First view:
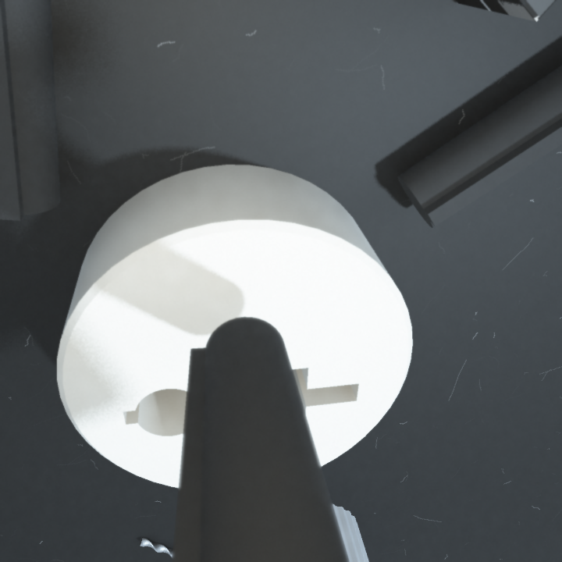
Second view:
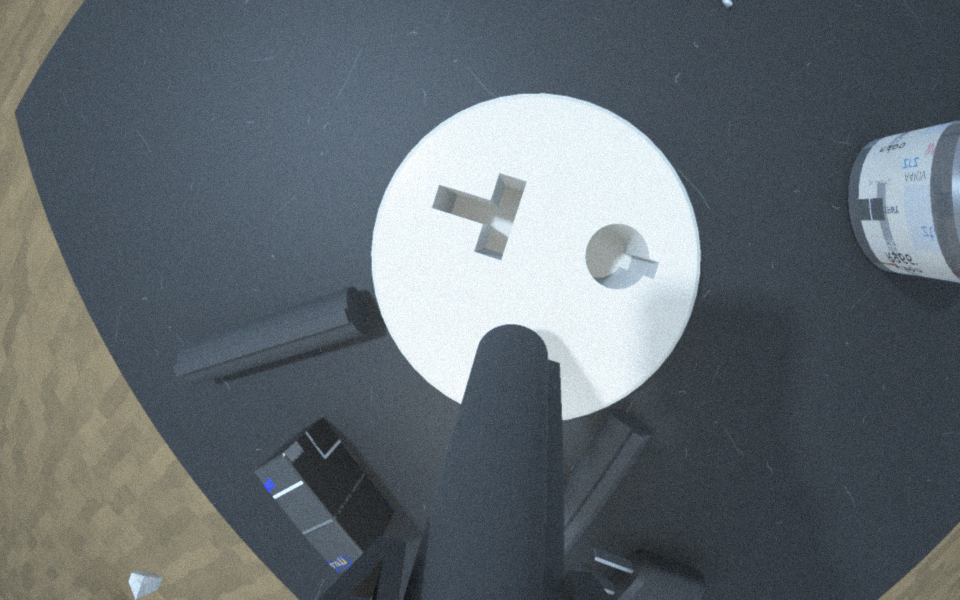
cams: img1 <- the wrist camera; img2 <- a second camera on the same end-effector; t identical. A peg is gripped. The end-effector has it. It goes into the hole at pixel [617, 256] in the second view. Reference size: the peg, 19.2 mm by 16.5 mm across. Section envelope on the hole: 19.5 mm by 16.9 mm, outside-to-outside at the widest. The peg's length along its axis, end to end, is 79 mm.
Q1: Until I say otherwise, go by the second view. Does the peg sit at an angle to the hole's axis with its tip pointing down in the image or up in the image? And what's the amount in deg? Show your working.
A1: Tip at (512, 356)
50 mm back along its center line: (486, 525)
If it were straight, that would be at (498, 457)
The difference has a component of 74.4 px down in the image
At about 6.19 px/mm, that's 74.4 / 6.19 = 12.0 mm
Its back end leans asin(12.0 / 50) = 14° that way, so its tip points up in the image
So: up, 14°

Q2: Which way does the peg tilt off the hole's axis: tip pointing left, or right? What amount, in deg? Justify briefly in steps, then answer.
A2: Tip at (512, 356)
50 mm back along its center line: (486, 525)
If it were straight, that would be at (498, 457)
The difference has a component of 12.2 px left
At about 7.49 px/mm, that's 12.2 / 7.49 = 1.6 mm
Its back end leans asin(1.6 / 50) = 2° that way, so its tip points right
So: right, 2°

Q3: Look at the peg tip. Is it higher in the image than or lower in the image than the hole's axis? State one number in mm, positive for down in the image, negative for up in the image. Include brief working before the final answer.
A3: Tip at (512, 356), hole at (617, 256)
Gap along the axis ≈ 14.4 mm
Pushed straight in, it lands at (513, 342)
Its miss has a component of 87.6 px down in the image
Scale that way ≈ 3.89 px/mm
Offset = 87.6 / 3.89 = 22.5 mm
So: 22.5
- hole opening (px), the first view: (169, 413)
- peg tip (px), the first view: (245, 354)
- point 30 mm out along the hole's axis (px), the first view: (168, 523)
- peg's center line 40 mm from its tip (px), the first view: (263, 492)
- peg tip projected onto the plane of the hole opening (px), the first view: (238, 312)
